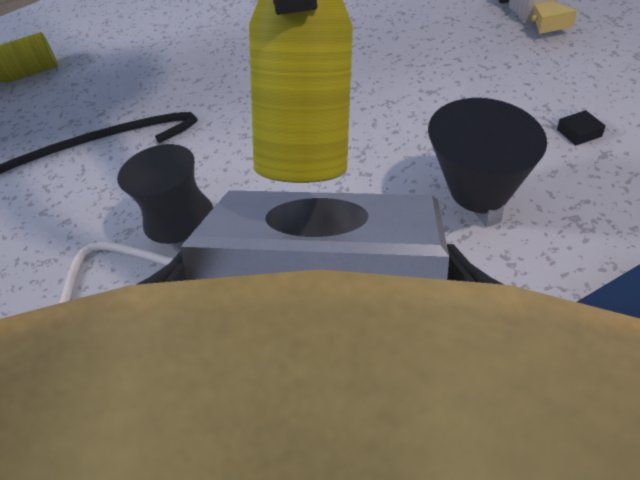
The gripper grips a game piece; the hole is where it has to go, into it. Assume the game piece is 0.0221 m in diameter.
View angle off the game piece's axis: 73.7°
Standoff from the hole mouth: 11.9 mm

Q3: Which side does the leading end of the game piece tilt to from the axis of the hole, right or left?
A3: Left

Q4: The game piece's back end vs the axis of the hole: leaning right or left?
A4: Right
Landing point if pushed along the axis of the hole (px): (302, 216)
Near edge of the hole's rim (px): (318, 236)
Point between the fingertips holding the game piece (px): (298, 10)
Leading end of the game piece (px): (300, 169)

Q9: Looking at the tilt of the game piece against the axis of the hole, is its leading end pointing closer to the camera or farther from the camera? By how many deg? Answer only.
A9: Closer, 0.8°

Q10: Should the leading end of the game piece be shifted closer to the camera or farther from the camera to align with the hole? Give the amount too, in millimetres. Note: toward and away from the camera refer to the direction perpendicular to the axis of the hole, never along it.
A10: Closer, 0.1 mm

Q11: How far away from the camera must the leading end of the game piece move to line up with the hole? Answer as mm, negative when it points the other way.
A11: -0.1
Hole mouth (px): (316, 215)
